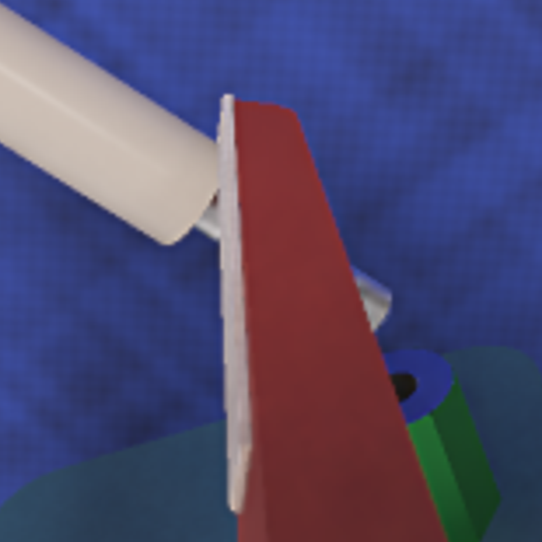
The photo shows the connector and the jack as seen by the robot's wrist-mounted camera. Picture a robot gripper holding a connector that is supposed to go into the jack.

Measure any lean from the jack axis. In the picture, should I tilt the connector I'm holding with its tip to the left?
Yes

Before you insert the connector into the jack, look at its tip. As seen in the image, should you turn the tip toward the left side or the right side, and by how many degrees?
The left side, 34 degrees

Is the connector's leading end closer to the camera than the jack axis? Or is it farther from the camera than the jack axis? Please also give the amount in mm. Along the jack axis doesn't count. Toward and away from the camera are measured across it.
closer, 2.6 mm
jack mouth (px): (392, 389)
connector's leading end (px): (380, 314)
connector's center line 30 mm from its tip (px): (61, 111)
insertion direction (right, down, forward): [0.35, 0.86, 0.37]
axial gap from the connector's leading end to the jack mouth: 8.6 mm
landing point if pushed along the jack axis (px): (414, 402)
